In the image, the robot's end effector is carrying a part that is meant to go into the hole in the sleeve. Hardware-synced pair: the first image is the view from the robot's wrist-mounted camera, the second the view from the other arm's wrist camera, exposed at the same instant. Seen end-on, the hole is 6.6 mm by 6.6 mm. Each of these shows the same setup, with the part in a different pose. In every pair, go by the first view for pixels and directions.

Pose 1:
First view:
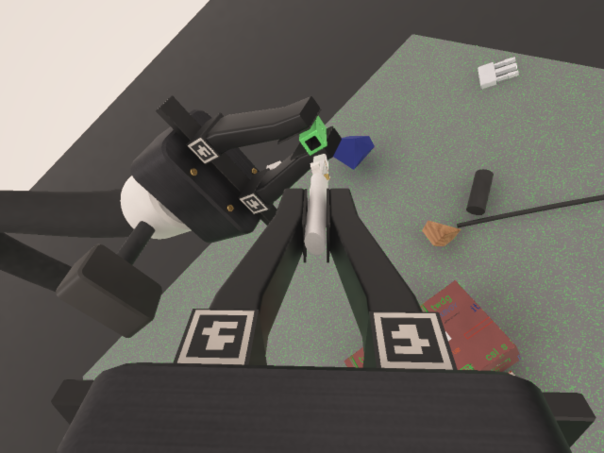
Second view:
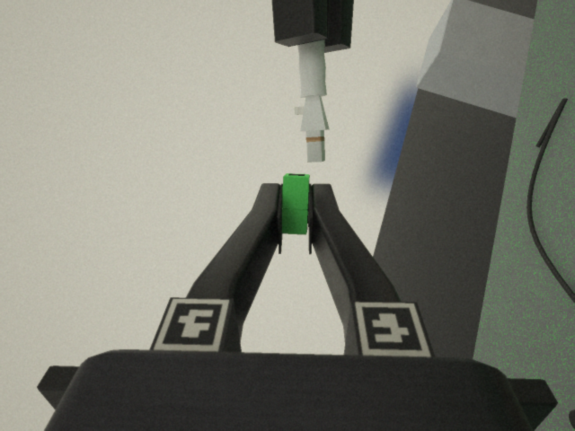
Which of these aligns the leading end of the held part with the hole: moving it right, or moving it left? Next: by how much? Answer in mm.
Left, 4 mm
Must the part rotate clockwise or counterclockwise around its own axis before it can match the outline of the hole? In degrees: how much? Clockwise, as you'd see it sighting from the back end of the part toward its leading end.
Counterclockwise, 13.9°
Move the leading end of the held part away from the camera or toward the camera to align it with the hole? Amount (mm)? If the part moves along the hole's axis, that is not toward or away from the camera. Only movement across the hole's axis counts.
Toward, 7 mm
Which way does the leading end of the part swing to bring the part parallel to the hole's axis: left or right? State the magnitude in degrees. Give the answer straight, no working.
Left, 2.6°
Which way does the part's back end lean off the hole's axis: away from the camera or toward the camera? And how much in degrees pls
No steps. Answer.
Toward, 4.4°
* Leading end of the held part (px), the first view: [321, 160]
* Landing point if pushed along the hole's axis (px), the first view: [320, 155]

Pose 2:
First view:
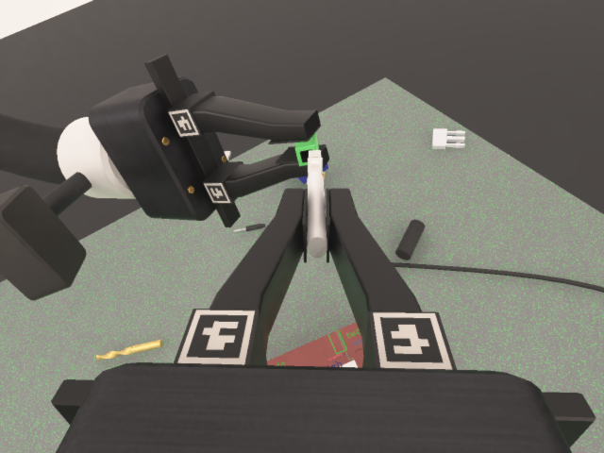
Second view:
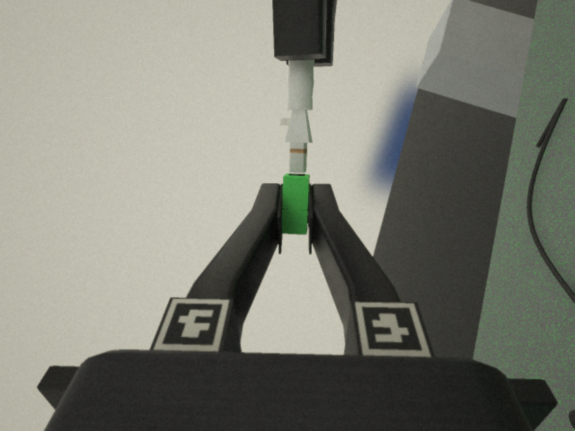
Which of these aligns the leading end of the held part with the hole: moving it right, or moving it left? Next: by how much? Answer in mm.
Left, 4 mm
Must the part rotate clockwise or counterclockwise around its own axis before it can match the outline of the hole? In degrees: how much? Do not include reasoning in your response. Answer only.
Counterclockwise, 10.4°
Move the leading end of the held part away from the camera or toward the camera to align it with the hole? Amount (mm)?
Away, 1 mm
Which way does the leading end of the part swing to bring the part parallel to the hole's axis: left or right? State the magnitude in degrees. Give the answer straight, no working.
0.0°
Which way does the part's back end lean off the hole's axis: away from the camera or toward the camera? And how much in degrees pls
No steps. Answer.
0.0°
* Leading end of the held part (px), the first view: [314, 155]
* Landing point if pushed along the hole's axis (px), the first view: [314, 155]

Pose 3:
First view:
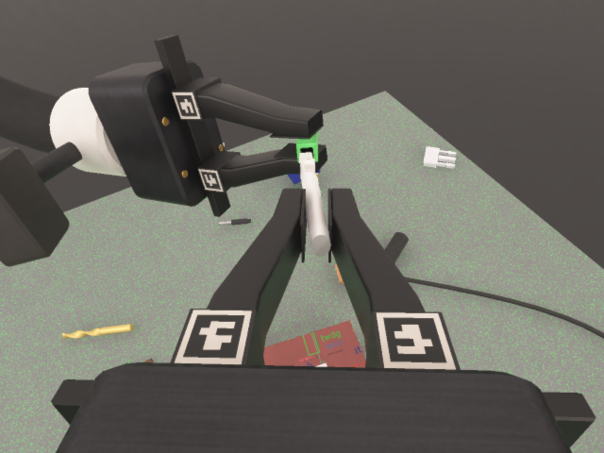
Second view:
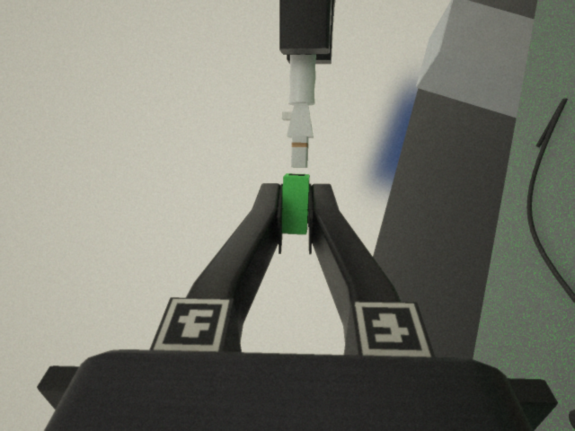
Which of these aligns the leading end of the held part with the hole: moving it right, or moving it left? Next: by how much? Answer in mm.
0 mm
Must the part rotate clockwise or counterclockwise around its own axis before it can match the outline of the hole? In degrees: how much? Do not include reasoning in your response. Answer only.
Counterclockwise, 3.5°
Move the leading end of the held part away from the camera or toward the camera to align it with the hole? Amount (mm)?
Toward, 1 mm
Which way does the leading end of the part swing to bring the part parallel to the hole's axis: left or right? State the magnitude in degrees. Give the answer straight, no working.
Right, 6.3°
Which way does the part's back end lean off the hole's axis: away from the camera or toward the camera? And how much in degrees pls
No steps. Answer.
Toward, 1.4°
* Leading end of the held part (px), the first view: [305, 158]
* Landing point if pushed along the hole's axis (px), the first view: [305, 155]
